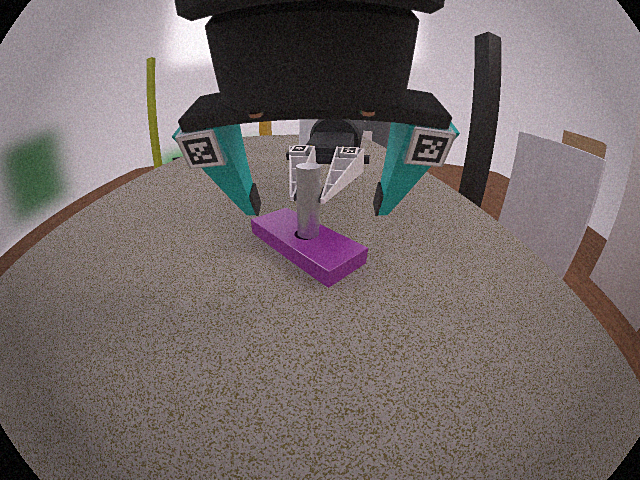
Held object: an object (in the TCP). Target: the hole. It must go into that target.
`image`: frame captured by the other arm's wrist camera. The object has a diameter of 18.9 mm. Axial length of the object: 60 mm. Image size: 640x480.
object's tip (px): (308, 232)
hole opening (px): (305, 233)
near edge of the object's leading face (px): (308, 238)
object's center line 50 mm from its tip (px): (308, 178)
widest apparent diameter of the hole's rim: 23 px
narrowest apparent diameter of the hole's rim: 11 px
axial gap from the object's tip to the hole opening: 0.1 cm
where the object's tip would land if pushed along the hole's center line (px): (308, 233)
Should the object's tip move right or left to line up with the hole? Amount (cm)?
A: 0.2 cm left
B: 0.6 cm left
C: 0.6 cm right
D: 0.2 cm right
A
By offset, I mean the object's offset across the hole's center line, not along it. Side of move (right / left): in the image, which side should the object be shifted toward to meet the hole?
Left
